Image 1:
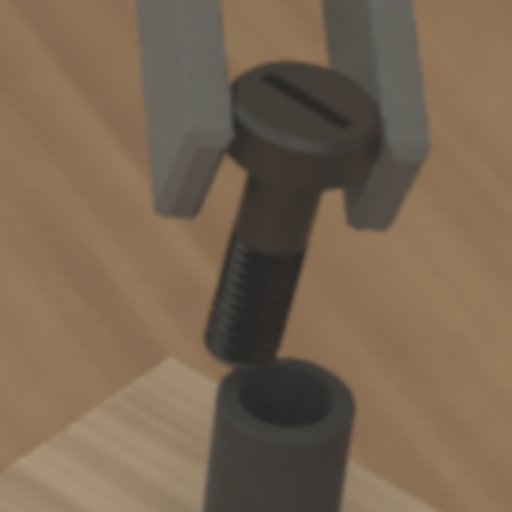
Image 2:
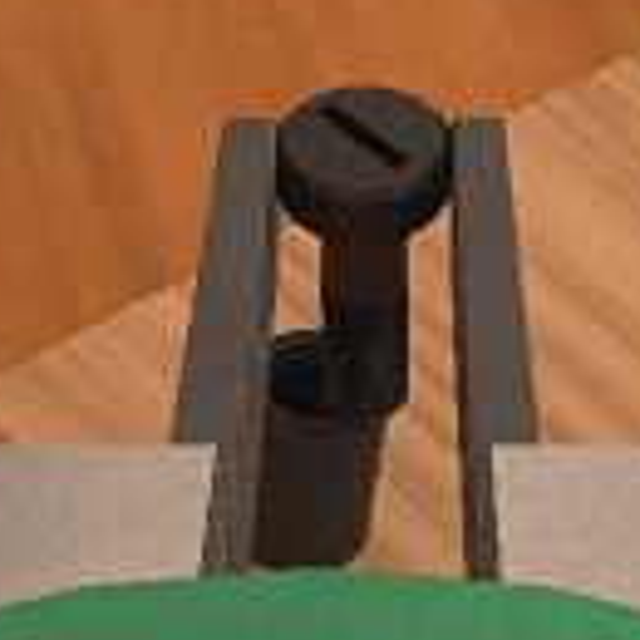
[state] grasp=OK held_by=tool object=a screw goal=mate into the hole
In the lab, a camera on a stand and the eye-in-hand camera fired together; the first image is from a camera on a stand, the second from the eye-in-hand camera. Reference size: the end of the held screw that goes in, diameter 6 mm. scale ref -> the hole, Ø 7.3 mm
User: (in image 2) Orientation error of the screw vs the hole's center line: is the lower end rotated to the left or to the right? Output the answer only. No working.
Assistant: right

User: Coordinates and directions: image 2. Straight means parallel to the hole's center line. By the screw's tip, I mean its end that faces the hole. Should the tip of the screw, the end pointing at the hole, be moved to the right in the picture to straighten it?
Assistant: No

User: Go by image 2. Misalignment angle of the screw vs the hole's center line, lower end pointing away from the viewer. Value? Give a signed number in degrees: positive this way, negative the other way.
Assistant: +1

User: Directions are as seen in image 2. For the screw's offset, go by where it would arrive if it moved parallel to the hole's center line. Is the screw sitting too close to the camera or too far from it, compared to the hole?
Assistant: Too close

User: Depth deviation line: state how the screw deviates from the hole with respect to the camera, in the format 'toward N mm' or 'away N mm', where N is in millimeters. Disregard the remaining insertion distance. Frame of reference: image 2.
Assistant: toward 3 mm
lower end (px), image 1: [240, 347]
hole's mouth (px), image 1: [286, 396]
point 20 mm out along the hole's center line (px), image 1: [315, 184]
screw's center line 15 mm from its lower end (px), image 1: [283, 189]
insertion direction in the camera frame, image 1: [-0.01, 0.75, 0.66]
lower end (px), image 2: [365, 393]
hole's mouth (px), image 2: [316, 379]
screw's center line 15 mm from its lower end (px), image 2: [364, 229]
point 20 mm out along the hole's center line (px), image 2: [346, 163]
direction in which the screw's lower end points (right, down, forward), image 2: [0.00, 0.82, 0.57]
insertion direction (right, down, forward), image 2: [-0.11, 0.82, 0.56]
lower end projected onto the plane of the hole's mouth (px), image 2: [361, 417]
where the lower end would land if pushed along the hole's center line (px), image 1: [237, 371]

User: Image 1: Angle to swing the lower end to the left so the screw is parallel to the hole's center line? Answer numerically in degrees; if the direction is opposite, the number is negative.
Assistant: -6
